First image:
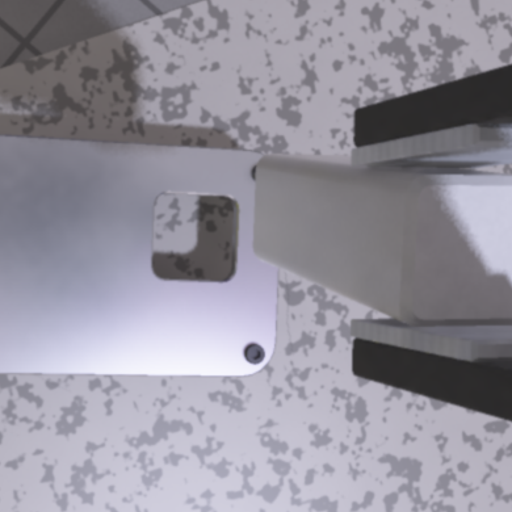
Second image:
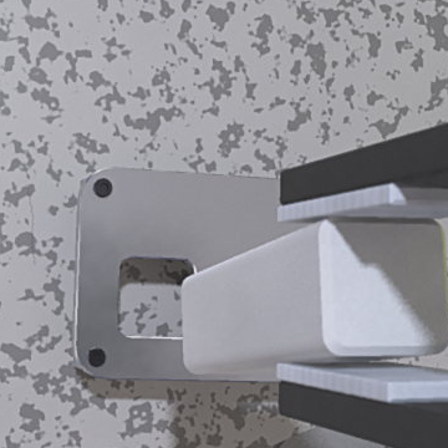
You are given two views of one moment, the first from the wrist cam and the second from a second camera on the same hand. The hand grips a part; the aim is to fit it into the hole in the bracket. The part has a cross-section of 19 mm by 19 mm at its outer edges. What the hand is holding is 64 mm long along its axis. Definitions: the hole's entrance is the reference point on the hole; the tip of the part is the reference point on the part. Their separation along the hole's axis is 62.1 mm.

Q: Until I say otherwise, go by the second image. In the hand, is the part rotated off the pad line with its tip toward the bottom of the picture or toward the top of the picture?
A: Down
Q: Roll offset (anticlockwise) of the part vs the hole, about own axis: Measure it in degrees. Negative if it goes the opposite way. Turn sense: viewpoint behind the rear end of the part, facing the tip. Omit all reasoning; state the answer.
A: 2
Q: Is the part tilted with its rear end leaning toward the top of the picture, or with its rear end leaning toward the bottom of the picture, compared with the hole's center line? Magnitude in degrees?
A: 7° up
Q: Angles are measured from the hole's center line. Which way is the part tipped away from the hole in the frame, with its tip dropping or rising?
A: dropping
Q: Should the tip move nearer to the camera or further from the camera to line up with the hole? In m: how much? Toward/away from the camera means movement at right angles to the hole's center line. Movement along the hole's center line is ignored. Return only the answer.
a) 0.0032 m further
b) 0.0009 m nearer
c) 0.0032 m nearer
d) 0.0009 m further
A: a
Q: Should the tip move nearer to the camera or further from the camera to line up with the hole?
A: Further
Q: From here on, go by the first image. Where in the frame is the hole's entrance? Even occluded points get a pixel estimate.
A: (195, 237)
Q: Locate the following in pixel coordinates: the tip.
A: (303, 208)
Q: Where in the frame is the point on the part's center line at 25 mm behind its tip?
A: (357, 221)
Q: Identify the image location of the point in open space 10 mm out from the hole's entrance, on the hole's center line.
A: (207, 237)
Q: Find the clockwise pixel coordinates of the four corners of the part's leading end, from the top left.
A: (260, 160), (349, 161), (345, 254), (256, 254)
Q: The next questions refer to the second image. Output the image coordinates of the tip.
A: (227, 324)
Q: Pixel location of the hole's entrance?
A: (156, 297)
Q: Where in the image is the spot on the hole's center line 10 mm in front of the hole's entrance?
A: (167, 297)
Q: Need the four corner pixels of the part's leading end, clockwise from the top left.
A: (185, 282), (265, 282), (269, 367), (187, 368)
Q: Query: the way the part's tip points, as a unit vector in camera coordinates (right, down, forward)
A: [-0.24, 0.09, 0.97]
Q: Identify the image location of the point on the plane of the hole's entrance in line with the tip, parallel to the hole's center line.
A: (143, 317)
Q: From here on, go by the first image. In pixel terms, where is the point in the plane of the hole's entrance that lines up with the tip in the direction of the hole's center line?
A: (210, 215)
